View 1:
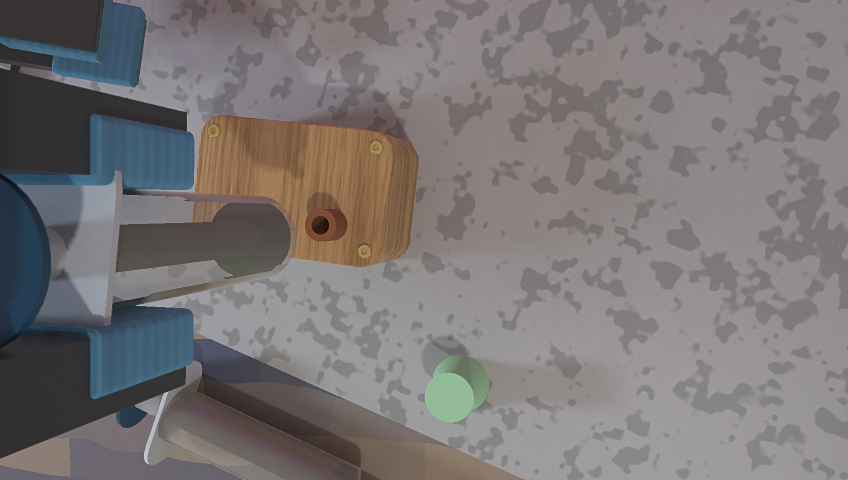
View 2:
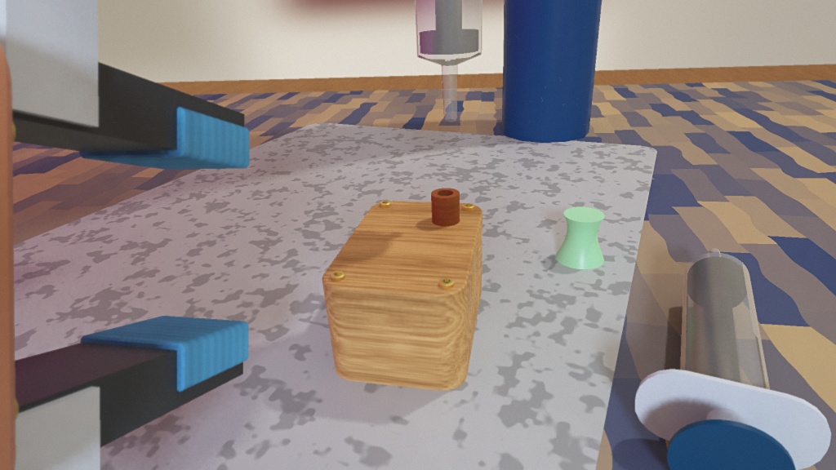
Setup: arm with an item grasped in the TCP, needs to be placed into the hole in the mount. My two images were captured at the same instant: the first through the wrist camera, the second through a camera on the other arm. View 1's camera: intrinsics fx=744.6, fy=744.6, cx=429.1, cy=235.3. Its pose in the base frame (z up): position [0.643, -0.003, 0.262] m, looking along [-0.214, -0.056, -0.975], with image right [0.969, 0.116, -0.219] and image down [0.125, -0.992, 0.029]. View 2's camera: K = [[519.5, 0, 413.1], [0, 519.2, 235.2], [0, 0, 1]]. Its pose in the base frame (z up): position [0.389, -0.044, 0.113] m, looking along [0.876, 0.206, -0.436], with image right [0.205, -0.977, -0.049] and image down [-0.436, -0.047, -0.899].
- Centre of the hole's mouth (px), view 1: [320, 225]
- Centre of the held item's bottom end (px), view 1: [290, 234]
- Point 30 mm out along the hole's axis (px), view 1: [279, 226]
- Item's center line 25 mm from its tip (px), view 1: [250, 238]
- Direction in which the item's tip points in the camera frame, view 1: [0.21, -0.03, 0.98]
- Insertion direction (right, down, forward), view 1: [0.22, -0.03, 0.98]
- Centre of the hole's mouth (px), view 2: [445, 193]
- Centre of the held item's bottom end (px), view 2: [450, 120]
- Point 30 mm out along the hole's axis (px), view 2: [443, 108]
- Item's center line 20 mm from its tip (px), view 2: [449, 58]
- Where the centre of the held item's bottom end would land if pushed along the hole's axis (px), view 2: [451, 191]
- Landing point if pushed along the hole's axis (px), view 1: [323, 232]
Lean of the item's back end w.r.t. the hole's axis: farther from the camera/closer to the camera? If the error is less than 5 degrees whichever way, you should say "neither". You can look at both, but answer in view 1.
neither
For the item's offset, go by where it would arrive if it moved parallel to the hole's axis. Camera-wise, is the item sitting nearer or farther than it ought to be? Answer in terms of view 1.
nearer
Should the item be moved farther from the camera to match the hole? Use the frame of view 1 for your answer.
Yes
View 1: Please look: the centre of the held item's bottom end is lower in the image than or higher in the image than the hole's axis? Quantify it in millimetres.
2 mm lower
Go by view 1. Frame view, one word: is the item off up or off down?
down
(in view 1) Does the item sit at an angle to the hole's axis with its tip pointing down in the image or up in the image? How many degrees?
0 degrees
